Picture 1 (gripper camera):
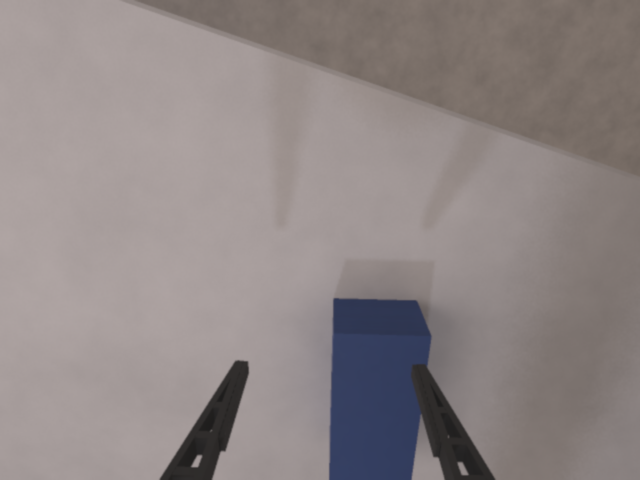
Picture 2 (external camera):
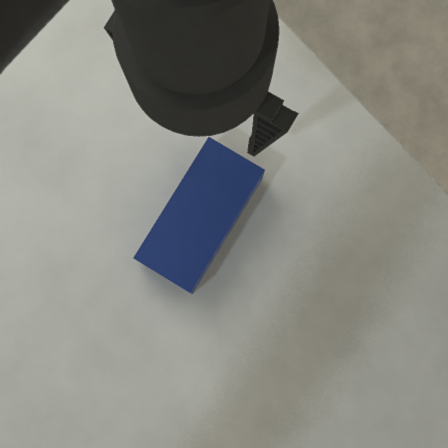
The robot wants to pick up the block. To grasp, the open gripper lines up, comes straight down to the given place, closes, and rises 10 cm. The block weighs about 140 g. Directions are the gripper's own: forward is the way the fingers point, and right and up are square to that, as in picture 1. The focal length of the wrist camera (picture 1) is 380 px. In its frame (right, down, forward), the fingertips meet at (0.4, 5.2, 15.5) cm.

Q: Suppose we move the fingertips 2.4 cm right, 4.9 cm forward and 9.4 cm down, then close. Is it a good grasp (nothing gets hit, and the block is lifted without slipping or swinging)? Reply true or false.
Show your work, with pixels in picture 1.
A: Open fingertips: (314, 438) and (422, 440)
Their height above the table: 0.9 cm
Way in: clear.
The fingers overlap it by 2.4 cm from their tips.
Width at the pads: 4.5 cm
Once gripped, the pads press on it head-on.
Weight: about 140 g
Center of mass: (372, 392), 4.3 cm horizontally from the middle of where it's gripped
The pads can hold that.
Answer: true

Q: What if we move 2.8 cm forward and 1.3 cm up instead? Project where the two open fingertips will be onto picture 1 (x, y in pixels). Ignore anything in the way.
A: (259, 303) and (401, 305)

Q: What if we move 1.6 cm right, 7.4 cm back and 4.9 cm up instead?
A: (237, 423) and (609, 432)
